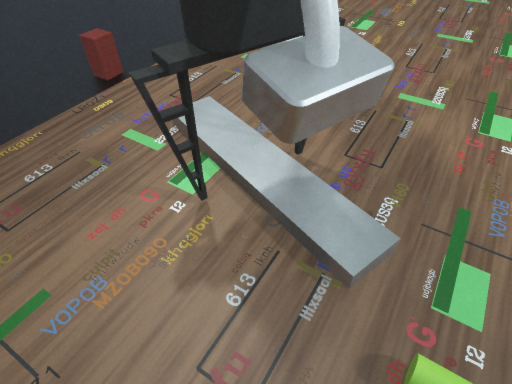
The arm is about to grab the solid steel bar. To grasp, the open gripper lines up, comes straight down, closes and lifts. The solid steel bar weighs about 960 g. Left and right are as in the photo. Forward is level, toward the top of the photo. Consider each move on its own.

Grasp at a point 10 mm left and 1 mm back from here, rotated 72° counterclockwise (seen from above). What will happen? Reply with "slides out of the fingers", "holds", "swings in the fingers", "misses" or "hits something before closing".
hits something before closing

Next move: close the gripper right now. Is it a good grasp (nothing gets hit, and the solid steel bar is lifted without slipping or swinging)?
Yes.

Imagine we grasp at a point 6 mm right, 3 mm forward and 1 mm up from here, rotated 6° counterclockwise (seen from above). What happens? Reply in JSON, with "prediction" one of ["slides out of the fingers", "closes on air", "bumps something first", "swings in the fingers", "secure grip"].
{"prediction": "secure grip"}
